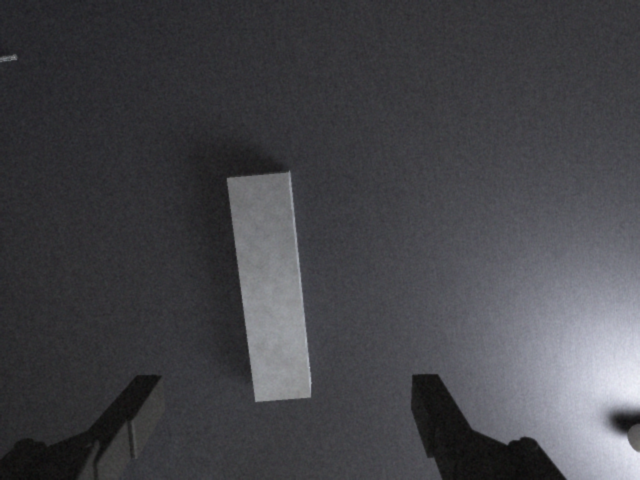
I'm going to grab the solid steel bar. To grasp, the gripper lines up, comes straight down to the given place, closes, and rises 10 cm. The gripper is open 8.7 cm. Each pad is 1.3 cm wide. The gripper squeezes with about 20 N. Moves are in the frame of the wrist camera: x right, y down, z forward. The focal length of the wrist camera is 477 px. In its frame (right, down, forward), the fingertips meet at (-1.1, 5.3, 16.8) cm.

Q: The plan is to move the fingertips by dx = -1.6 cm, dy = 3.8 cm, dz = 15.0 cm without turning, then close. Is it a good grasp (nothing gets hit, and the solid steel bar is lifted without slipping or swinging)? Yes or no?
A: No

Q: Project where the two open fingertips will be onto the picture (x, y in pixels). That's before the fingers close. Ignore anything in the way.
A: (213, 377) and (344, 376)
